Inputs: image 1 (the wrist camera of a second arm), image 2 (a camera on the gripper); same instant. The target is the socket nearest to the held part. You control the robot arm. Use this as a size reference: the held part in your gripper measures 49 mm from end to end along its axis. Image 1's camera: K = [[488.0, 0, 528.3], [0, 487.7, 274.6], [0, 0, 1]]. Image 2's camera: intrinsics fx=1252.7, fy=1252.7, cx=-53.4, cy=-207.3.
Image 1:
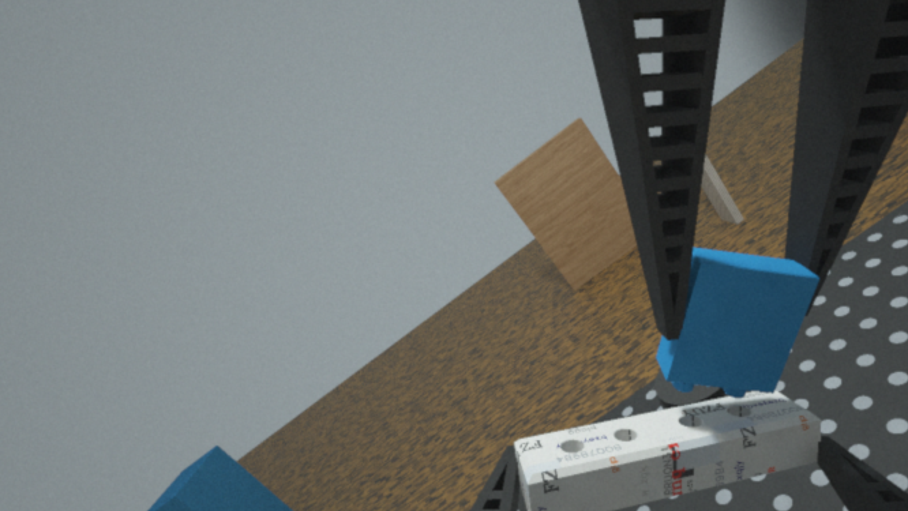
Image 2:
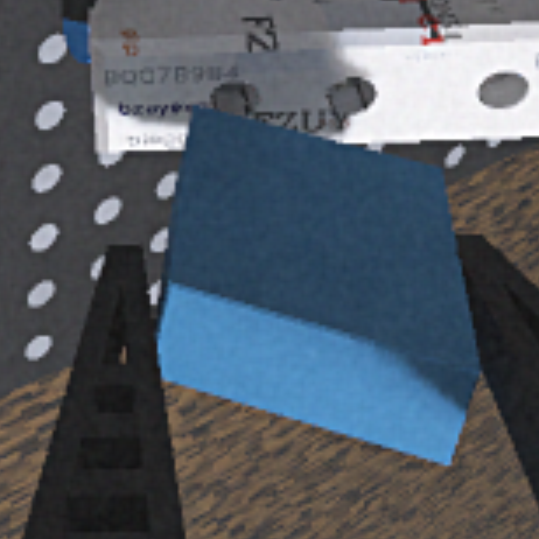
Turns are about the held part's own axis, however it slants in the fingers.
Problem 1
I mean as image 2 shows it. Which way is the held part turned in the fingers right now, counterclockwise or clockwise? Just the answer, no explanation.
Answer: clockwise
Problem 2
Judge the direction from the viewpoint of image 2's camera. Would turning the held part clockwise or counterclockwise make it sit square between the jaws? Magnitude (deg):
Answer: counterclockwise, 12.5°
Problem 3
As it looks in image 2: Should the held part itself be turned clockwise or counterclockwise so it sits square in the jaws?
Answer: counterclockwise
